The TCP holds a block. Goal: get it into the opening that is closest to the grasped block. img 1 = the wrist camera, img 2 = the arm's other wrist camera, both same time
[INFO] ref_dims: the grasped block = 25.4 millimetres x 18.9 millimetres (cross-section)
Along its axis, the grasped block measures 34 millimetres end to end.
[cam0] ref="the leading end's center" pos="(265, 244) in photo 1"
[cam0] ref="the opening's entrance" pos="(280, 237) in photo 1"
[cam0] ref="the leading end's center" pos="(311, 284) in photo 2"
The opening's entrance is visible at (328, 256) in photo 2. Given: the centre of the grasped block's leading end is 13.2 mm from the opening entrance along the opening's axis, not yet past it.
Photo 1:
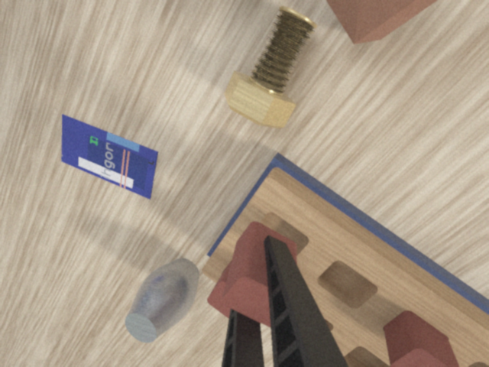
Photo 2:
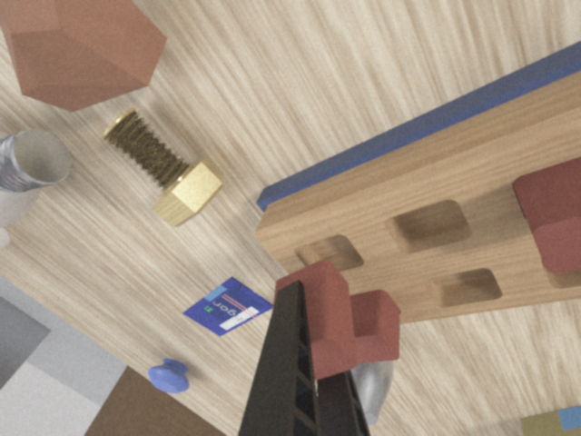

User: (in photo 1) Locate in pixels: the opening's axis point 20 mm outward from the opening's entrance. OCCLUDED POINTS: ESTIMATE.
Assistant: (272, 258)

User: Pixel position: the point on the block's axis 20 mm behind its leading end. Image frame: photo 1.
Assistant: (262, 275)

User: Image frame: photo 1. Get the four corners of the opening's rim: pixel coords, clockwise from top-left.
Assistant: (269, 209), (311, 239), (289, 263), (250, 235)

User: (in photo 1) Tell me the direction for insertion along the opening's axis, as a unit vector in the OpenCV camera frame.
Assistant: [0.29, -0.32, 0.90]

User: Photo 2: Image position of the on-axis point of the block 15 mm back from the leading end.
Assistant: (311, 314)

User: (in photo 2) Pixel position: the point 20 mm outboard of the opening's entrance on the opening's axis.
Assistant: (319, 295)

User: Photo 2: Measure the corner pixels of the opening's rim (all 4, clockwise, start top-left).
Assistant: (291, 249), (343, 232), (367, 264), (315, 277)

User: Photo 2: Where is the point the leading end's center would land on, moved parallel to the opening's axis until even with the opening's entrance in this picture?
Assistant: (318, 260)

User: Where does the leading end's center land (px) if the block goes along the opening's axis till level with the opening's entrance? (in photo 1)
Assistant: (271, 231)

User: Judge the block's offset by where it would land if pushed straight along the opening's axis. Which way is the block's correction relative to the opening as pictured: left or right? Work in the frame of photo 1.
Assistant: Right

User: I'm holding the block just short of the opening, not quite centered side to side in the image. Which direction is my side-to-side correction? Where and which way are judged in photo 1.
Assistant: Rightward.

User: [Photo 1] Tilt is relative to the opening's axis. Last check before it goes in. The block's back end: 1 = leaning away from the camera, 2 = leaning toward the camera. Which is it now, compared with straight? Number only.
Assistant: 1

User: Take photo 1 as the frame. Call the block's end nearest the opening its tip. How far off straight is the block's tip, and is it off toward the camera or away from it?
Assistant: 6°, toward the camera

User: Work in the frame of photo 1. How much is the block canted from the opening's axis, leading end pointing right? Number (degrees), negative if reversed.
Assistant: -11

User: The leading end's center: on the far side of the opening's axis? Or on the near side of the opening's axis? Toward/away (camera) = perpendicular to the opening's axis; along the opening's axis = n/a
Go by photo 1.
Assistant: Near side
